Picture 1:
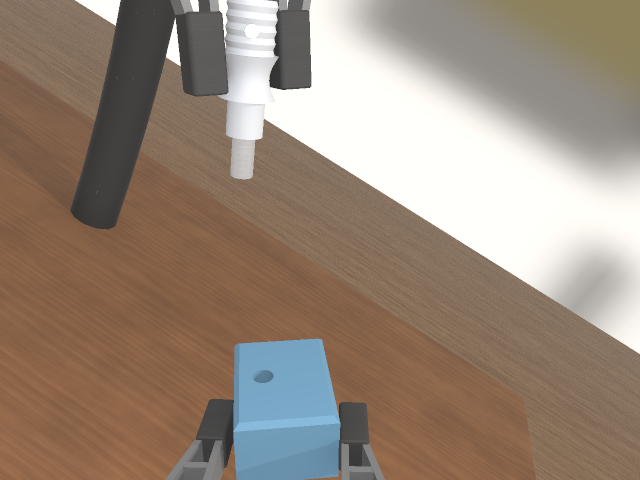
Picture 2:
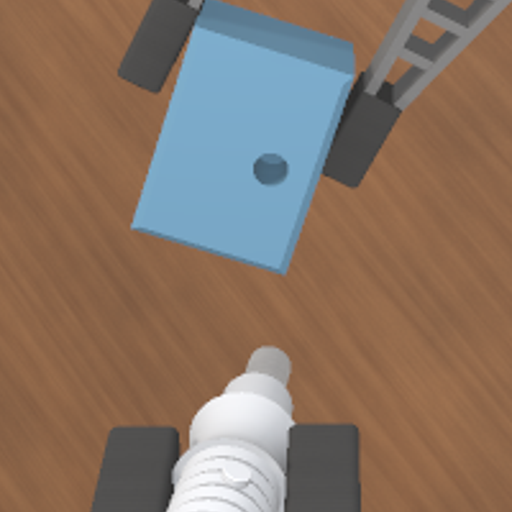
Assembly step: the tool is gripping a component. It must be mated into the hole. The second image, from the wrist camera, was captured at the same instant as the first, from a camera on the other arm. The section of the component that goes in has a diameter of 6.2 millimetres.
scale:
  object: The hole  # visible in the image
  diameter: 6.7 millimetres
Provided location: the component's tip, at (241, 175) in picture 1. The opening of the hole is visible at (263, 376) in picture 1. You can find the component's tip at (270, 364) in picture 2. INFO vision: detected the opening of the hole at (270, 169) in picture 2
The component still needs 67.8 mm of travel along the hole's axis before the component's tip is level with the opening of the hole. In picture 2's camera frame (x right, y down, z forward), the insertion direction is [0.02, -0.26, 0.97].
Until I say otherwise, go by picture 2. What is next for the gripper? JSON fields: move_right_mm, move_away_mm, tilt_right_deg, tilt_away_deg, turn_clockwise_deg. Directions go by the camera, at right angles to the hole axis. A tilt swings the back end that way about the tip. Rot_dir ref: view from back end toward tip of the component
{"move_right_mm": -3.3, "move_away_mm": -3.2, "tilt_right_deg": 6, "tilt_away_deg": 0, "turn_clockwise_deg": 0}
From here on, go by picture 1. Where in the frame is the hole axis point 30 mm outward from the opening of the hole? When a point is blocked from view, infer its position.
(260, 296)
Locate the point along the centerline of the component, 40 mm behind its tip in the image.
(251, 23)
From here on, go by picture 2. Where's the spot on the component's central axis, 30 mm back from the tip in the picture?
(233, 479)
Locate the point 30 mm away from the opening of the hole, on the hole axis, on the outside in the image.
(262, 235)
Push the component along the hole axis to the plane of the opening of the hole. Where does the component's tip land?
(286, 187)
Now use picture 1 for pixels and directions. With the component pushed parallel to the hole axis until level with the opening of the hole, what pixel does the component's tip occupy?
(250, 372)
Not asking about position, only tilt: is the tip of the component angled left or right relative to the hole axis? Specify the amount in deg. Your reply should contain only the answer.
left, 6°
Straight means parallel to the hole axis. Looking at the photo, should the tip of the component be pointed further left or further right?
It should be pointed further right.
